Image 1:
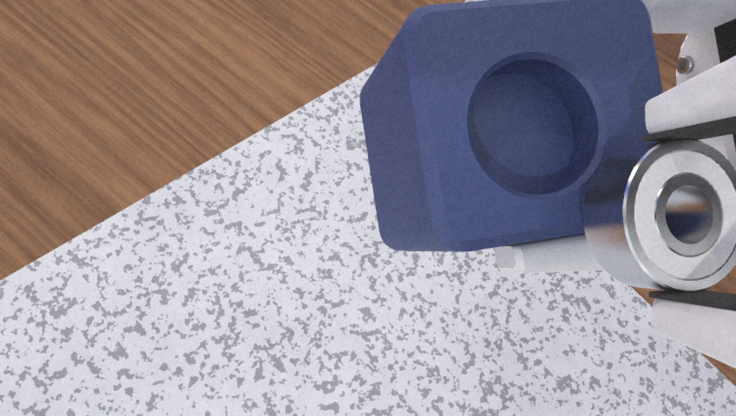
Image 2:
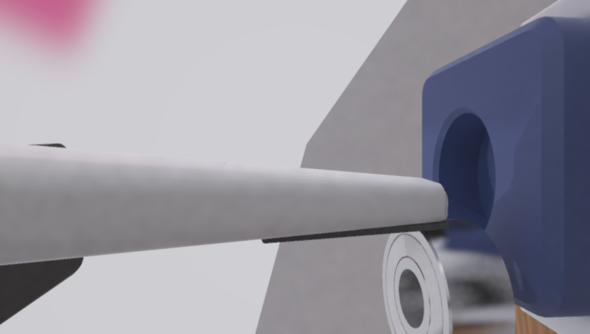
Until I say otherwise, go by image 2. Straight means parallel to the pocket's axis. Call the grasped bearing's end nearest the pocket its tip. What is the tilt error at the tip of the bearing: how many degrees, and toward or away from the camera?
5.2° away from the camera
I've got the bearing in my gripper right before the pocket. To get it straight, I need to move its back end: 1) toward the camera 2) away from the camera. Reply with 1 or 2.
2
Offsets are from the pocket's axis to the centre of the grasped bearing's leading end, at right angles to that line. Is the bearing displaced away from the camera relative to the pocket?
No
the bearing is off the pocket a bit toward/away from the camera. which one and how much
toward, 10.7 mm
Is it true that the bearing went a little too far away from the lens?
No
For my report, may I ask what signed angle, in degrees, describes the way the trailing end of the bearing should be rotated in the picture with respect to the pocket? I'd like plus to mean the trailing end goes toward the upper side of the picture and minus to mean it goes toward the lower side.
+2.7°
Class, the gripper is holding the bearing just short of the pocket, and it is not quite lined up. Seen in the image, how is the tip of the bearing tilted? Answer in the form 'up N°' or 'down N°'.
up 2.7°
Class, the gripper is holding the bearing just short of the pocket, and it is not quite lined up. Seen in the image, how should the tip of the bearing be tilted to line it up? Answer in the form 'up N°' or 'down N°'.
down 2.7°
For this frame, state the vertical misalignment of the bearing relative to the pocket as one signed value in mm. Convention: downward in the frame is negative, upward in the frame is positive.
-19.6 mm
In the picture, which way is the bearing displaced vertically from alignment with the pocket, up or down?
Down
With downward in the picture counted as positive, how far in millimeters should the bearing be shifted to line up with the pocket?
-19.6 mm
